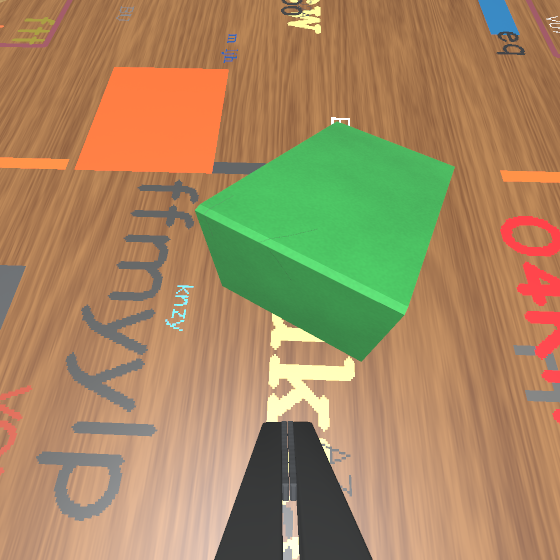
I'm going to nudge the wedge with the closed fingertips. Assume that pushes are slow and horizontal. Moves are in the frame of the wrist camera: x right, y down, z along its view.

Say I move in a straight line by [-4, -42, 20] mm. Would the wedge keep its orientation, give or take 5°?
No.
